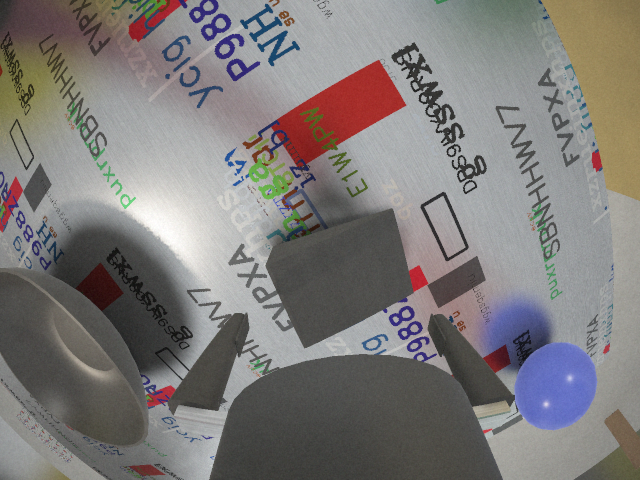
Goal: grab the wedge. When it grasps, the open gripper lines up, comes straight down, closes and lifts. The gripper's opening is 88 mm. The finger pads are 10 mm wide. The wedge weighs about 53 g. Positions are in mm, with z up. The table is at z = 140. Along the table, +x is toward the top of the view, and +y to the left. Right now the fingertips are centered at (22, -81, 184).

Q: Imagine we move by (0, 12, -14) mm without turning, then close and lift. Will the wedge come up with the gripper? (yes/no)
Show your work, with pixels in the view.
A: Open fingertips: (232, 303) and (400, 306)
Their height above the table: 29 mm
Way in: clear.
Between the pads: nothing. They close 3 mm short of it.
Answer: no
